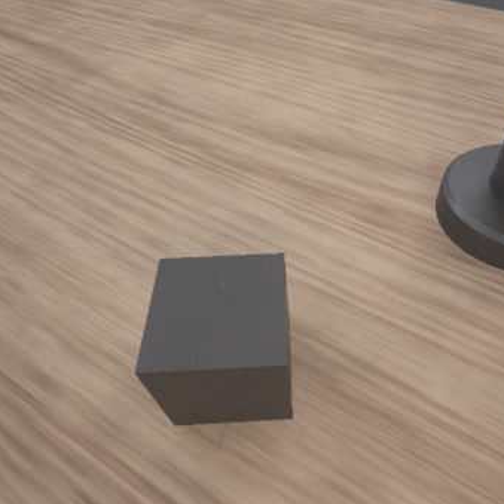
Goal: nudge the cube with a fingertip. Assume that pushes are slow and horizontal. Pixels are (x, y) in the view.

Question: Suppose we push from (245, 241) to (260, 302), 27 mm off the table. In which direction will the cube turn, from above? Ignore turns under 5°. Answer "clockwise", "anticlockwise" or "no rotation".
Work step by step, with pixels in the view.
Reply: In the view, it goes mostly down.
The center of mass is at (228, 341). Projected to the push's height, it's at (227, 337).
The push's line passes right of the center of mass.
Pushing down, right of the center of mass, turns it clockwise.
Answer: clockwise
